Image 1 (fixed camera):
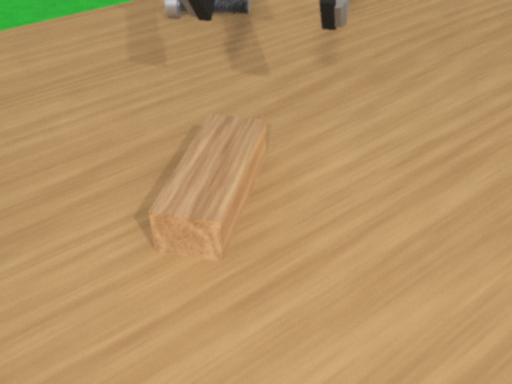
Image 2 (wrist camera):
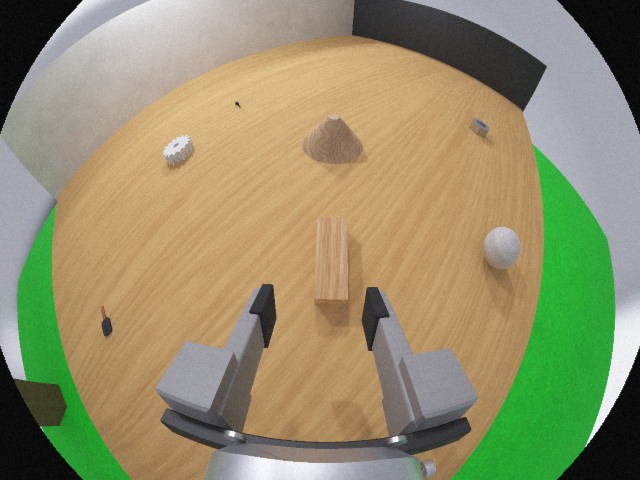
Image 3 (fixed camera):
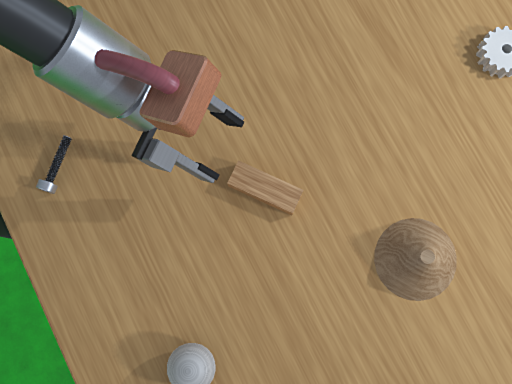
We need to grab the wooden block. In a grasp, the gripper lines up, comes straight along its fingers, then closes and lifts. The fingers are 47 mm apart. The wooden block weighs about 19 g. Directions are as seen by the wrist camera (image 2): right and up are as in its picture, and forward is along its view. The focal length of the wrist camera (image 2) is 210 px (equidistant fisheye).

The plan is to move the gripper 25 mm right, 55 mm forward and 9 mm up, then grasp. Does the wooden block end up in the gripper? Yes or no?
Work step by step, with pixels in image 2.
Open fingertips: (321, 271) and (380, 271)
Their height above the table: 15 mm
Way in: a finger hits the wooden block at (319, 293).
Answer: No

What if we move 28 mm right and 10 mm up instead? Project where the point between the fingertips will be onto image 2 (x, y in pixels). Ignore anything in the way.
(372, 284)

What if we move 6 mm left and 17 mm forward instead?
(309, 296)

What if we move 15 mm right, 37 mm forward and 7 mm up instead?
(340, 278)

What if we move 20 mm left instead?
(282, 303)

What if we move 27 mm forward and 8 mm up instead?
(319, 280)

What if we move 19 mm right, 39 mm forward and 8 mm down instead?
(345, 298)
